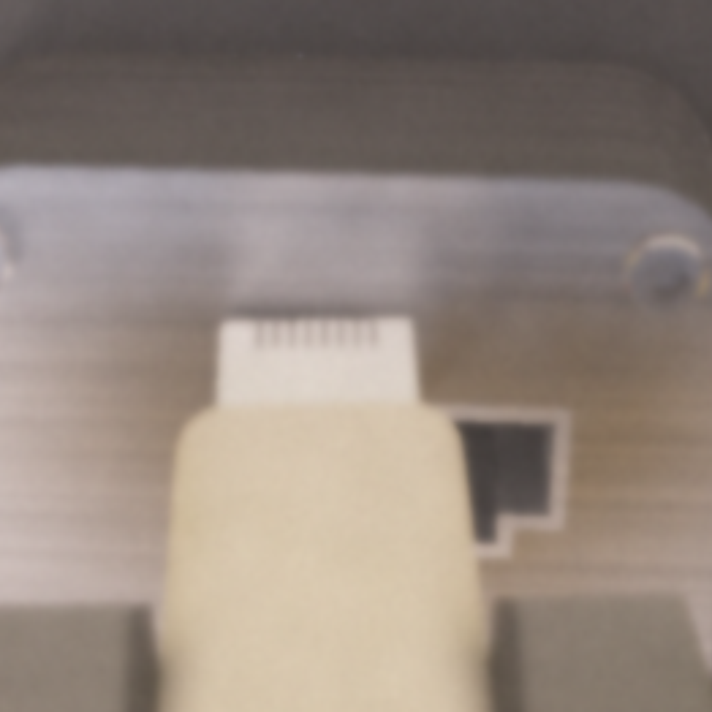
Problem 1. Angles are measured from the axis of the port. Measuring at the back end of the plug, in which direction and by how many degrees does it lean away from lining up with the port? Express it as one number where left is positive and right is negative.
-3°
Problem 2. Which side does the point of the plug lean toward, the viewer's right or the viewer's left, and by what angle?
The viewer's left, 3°
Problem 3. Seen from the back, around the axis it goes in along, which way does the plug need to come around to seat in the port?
Clockwise
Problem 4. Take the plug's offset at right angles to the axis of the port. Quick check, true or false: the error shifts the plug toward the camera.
True
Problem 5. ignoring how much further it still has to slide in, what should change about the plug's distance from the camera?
make it farther
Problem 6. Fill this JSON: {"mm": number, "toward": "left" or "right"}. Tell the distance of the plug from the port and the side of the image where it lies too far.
{"mm": 9.2, "toward": "left"}
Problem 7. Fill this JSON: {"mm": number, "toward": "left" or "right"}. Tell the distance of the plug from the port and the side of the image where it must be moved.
{"mm": 9.2, "toward": "right"}
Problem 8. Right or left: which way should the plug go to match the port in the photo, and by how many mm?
Right, 9.2 mm
